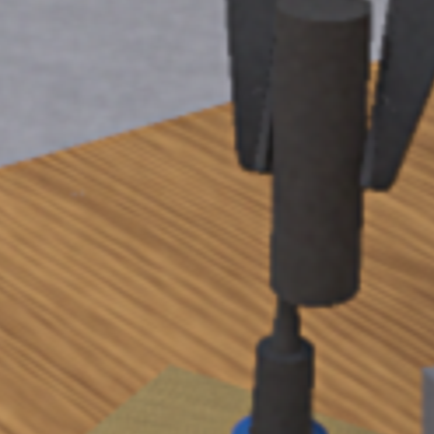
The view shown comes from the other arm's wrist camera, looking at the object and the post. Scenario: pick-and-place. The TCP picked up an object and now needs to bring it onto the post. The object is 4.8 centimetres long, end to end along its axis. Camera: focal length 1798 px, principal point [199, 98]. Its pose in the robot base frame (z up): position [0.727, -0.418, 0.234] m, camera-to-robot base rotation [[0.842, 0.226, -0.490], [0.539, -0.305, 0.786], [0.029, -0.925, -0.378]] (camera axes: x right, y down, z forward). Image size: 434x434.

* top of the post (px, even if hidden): [288, 287]
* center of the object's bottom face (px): [314, 286]
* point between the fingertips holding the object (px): [314, 181]
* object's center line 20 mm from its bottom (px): [318, 172]
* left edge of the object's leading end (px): [269, 284]
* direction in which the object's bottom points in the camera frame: [-0.01, 0.92, 0.38]

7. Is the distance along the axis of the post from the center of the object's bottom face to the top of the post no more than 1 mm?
yes
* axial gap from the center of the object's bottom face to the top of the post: 0.3 mm
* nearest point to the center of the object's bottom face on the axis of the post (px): [288, 285]
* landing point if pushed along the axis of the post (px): [314, 288]

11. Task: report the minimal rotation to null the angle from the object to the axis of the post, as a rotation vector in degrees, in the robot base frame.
[-1, 1, 0]

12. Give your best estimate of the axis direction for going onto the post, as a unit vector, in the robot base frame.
[0.00, 0.00, -1.00]

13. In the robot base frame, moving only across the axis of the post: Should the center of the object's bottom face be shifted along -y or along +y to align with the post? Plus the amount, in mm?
2.1 mm -y

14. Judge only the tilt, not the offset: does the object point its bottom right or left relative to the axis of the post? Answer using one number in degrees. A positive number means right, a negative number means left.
1

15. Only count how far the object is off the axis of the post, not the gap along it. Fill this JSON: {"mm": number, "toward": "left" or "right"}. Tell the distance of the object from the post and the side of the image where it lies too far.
{"mm": 4.1, "toward": "right"}

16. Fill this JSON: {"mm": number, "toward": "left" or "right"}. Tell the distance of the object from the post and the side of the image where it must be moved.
{"mm": 4.1, "toward": "left"}
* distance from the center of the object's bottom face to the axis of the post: 4.1 mm
